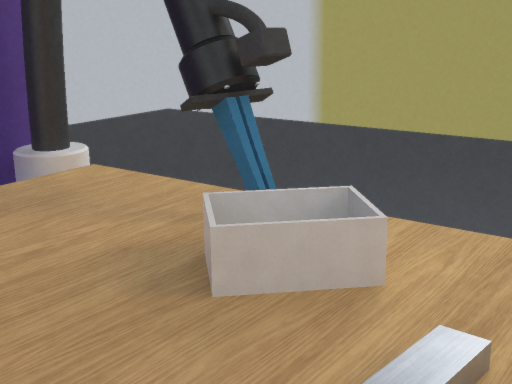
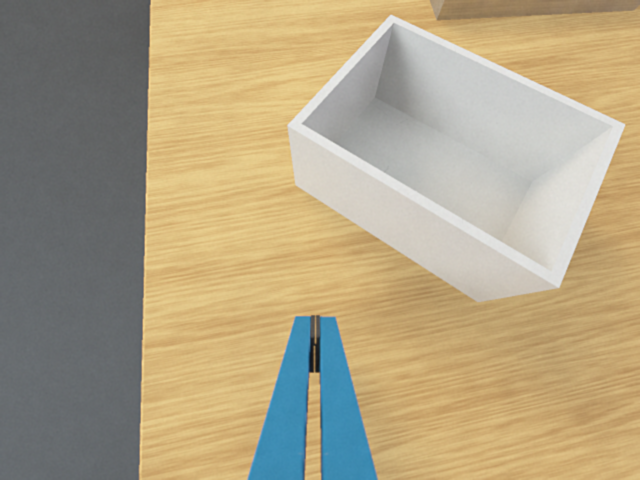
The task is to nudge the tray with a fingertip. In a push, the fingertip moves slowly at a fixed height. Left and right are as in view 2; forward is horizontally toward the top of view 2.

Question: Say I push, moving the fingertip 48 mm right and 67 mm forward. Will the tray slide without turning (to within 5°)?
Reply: Yes.

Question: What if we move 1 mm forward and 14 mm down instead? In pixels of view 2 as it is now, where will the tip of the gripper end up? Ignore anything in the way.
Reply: (315, 329)
